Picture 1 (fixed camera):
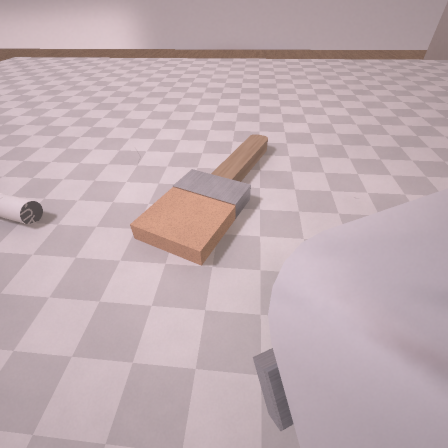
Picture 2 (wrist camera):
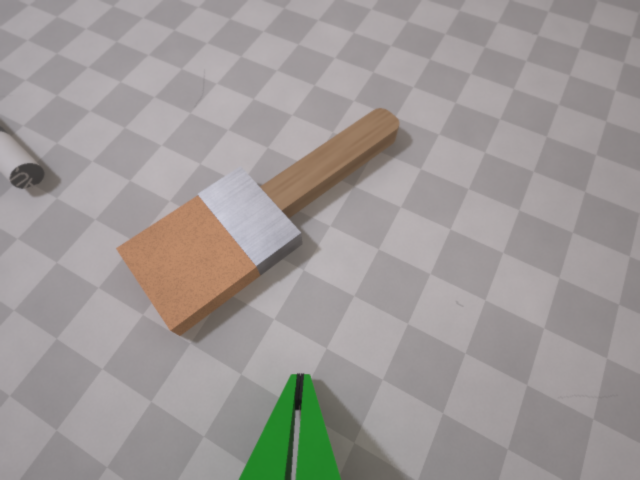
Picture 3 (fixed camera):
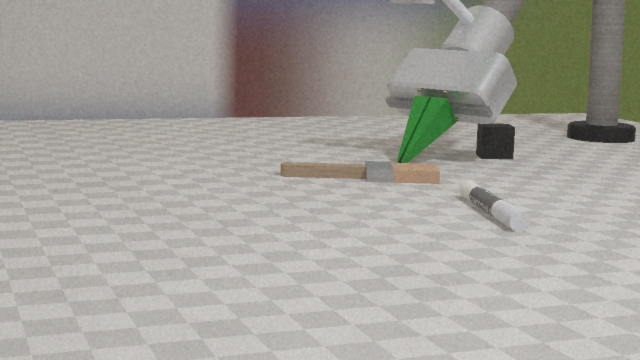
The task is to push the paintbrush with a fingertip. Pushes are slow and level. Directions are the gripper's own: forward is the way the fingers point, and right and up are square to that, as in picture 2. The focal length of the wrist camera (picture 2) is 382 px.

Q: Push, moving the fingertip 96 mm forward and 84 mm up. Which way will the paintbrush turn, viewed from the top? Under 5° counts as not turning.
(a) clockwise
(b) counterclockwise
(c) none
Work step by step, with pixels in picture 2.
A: The push goes from (300, 378) to (305, 137).
In picture 2, it goes mostly up.
The center of mass is at (258, 213).
The push's line passes right of the center of mass.
Pushing up, right of the center of mass, turns it counterclockwise.
Answer: b
